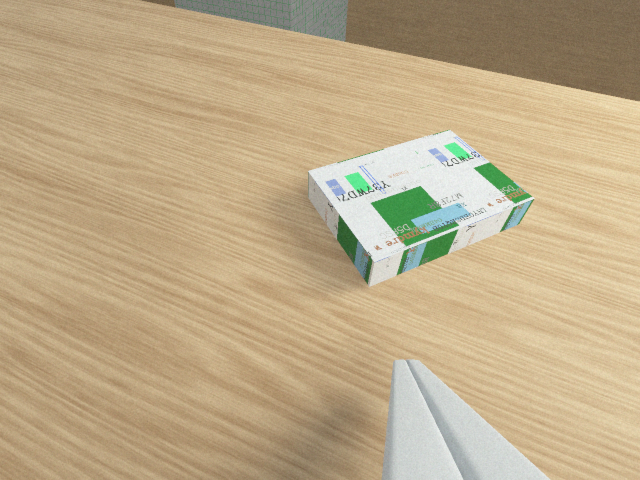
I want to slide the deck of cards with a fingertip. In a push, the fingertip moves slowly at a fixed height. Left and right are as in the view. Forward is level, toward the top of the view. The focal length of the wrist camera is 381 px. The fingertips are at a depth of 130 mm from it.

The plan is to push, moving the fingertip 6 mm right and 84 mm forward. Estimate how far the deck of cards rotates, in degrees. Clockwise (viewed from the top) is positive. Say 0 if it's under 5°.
25
